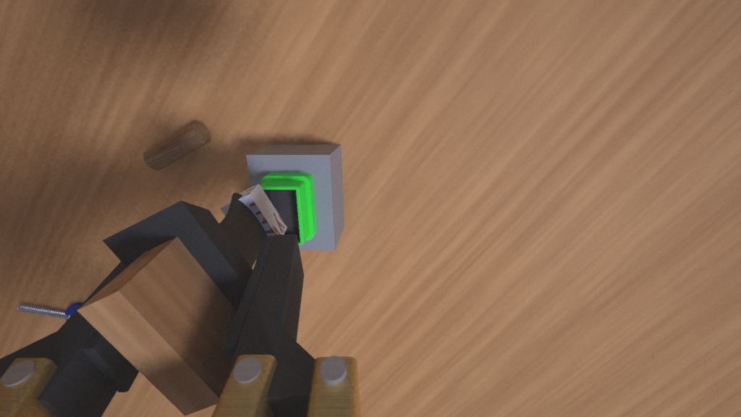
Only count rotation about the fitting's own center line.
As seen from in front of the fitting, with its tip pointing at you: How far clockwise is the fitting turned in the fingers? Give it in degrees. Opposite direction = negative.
+25

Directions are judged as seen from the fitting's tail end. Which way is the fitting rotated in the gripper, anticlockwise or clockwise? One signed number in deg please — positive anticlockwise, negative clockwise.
+25

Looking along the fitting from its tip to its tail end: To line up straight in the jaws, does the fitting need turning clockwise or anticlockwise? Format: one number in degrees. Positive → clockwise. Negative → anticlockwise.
-25

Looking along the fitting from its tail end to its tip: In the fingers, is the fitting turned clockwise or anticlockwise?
anticlockwise
